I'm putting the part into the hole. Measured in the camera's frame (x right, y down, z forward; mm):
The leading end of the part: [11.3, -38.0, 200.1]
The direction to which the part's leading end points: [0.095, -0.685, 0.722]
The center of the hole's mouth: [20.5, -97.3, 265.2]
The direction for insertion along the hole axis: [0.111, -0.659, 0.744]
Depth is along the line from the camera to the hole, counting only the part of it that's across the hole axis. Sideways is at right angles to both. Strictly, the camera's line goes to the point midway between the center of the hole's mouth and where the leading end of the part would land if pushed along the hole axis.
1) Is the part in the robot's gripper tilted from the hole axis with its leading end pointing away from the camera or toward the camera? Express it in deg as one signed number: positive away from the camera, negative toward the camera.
-2
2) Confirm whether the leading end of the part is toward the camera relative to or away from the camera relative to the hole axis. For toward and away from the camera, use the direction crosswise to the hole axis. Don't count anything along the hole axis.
Away
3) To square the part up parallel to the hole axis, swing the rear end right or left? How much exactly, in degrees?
1° left
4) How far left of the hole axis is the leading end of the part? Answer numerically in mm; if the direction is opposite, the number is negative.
-0.7
